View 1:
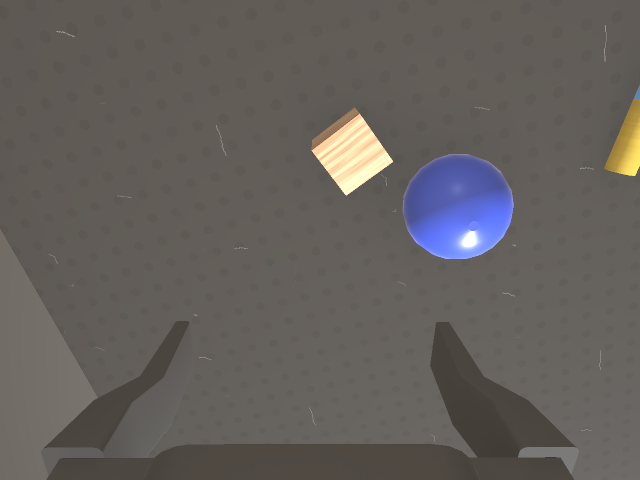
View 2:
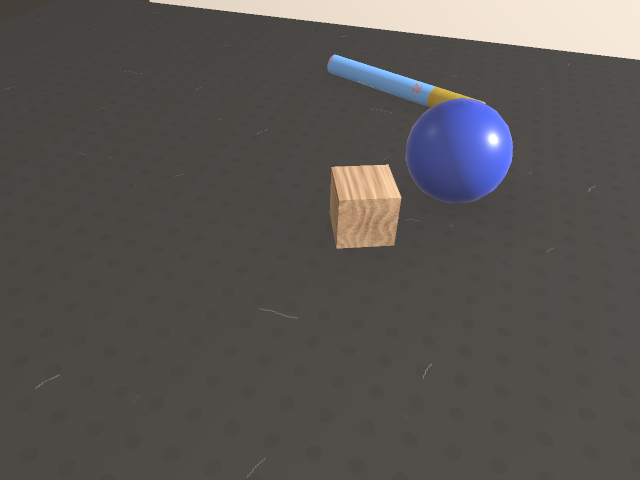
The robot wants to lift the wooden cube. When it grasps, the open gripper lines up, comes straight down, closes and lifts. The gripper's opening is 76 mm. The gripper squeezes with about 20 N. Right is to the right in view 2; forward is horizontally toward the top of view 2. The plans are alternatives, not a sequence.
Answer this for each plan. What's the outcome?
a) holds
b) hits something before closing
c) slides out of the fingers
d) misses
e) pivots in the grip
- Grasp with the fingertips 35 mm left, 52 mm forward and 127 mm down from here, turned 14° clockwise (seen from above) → c
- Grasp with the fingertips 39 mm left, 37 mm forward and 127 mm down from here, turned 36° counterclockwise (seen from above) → a
